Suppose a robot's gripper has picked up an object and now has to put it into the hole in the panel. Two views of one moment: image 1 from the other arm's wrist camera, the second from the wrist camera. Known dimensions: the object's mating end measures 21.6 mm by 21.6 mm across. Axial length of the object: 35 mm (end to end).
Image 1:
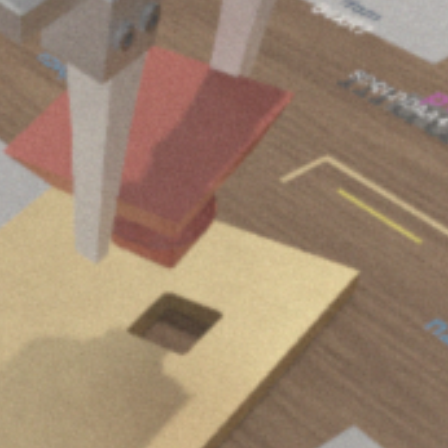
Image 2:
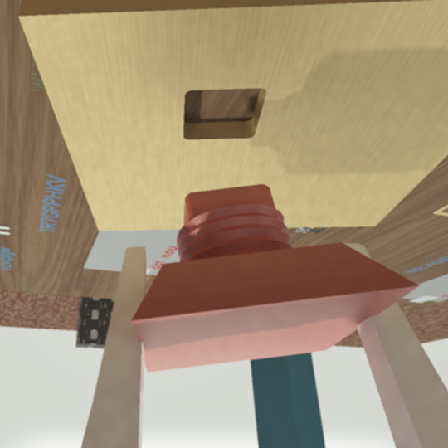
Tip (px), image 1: (162,234)
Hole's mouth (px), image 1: (174,322)
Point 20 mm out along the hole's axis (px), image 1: (170,267)
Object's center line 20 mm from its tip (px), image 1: (155,174)
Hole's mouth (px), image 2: (221,116)
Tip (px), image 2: (222,208)
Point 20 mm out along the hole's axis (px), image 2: (226,174)
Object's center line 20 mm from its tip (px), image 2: (238,277)
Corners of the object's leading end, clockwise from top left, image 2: (186,192), (267,183), (254,222), (184,230)
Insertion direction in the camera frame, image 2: [0.00, -0.90, 0.43]
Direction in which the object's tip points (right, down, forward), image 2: [-0.11, -0.87, 0.48]
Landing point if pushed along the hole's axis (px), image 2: (216,122)
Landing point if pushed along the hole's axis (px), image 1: (170,316)

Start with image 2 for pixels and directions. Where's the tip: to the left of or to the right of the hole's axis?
Left

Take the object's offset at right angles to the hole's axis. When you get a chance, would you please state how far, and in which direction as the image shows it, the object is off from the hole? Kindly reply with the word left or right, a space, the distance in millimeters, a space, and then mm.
left 1.8 mm

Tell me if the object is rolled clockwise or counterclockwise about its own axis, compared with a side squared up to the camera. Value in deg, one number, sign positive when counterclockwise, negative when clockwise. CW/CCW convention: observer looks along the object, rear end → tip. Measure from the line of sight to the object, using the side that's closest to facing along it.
-12

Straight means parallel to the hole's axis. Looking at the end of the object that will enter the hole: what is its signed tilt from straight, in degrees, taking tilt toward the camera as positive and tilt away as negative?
-2°

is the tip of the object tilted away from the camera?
yes

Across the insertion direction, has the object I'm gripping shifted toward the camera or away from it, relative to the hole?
It has shifted away from the camera.

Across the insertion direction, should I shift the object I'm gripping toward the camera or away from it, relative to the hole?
I should shift it toward the camera.

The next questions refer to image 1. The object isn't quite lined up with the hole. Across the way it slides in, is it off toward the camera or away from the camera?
away

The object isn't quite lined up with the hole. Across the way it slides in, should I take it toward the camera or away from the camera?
toward

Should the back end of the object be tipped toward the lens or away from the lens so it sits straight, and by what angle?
Away from the lens, 7°

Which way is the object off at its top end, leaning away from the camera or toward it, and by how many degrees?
Toward the camera, 7°
